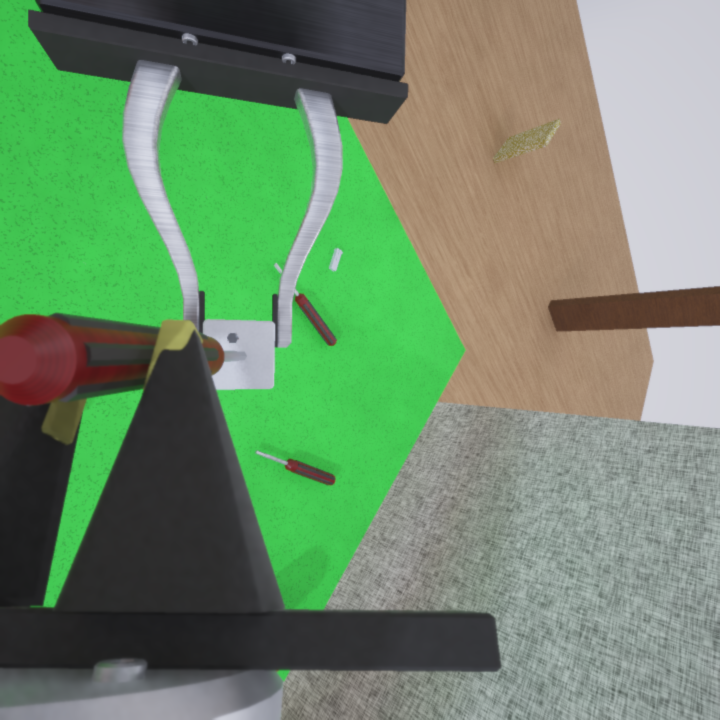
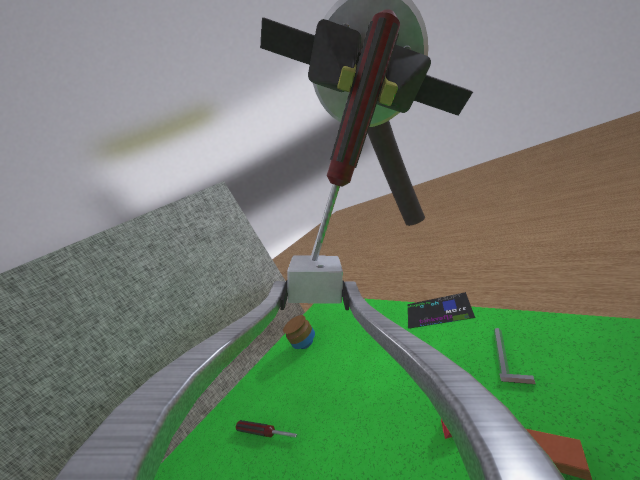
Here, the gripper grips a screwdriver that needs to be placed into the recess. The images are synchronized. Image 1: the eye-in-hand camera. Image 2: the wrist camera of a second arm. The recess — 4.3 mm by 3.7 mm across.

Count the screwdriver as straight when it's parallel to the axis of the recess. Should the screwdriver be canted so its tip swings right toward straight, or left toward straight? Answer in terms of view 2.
Right
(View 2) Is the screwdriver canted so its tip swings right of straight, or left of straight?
Left
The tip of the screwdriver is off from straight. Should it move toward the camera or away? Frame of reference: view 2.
toward
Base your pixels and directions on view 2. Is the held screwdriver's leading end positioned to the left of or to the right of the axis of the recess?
Left
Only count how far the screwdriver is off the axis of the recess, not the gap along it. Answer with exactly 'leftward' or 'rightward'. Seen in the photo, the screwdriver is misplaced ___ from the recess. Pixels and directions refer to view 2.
leftward
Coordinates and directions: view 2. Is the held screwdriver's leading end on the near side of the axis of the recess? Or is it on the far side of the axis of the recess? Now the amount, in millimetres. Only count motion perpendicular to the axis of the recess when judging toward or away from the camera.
6.5 mm to the far side
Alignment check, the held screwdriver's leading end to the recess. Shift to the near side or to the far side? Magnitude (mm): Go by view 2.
6.5 mm to the near side
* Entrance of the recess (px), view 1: (232,338)
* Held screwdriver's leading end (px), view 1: (242,356)
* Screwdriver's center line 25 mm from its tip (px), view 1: (221,356)
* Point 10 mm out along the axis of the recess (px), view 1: (232,338)
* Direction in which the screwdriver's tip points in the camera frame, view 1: [-0.01, 0.00, 1.00]
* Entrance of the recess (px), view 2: (320,266)
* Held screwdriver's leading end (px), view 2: (313,259)
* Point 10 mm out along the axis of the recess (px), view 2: (320,246)
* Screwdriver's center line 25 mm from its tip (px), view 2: (327,212)
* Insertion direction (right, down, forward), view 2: [-0.01, 0.98, 0.21]
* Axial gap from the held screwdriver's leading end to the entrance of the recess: 1.3 mm
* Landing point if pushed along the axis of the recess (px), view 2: (313,262)
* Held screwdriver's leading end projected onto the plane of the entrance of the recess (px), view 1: (242,355)
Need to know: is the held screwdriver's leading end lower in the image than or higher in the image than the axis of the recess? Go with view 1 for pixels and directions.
Lower
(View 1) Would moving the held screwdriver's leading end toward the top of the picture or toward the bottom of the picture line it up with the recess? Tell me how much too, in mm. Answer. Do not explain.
6.6 mm up
